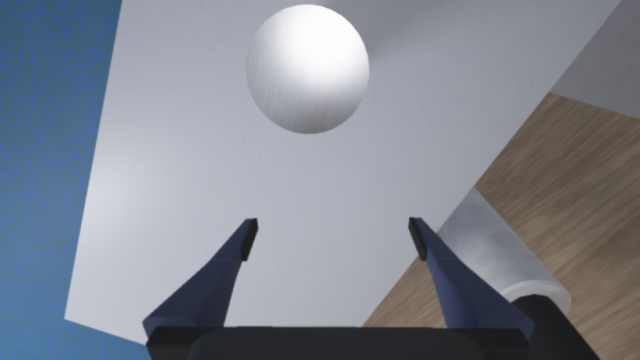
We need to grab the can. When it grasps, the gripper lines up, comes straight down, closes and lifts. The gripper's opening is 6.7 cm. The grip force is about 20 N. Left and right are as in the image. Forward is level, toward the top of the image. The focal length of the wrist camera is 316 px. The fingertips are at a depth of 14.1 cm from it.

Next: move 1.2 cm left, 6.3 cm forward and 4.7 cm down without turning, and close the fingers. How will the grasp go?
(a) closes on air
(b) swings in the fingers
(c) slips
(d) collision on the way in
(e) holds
e

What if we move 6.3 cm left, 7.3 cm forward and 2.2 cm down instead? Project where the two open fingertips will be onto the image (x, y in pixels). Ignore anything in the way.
[103, 43] and [263, 38]

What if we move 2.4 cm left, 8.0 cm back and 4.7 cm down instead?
[247, 281] and [343, 281]
